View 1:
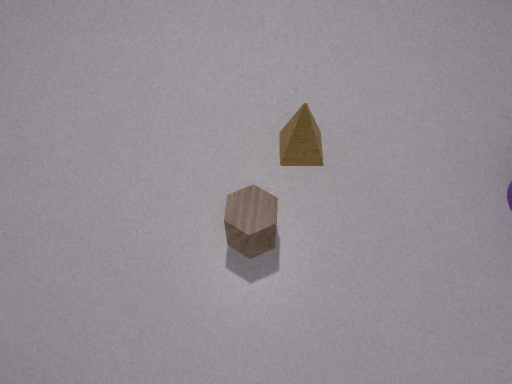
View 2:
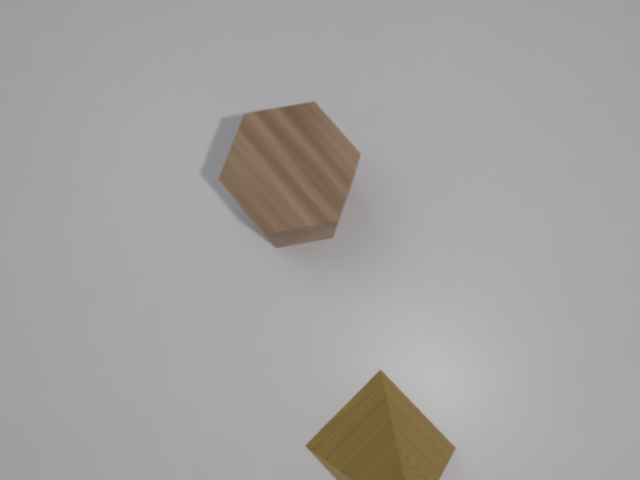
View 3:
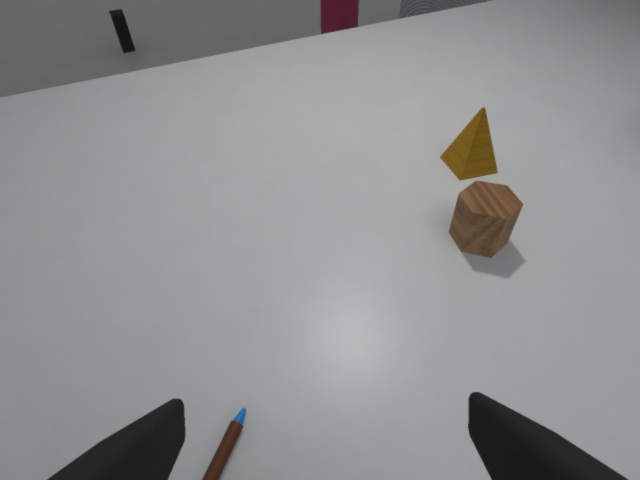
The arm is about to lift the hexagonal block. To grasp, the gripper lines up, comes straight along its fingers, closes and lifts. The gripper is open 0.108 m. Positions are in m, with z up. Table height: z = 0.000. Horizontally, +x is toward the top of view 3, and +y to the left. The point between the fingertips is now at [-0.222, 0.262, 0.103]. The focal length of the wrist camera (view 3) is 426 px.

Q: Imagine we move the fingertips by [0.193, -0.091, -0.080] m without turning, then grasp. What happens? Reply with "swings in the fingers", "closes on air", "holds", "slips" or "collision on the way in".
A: collision on the way in
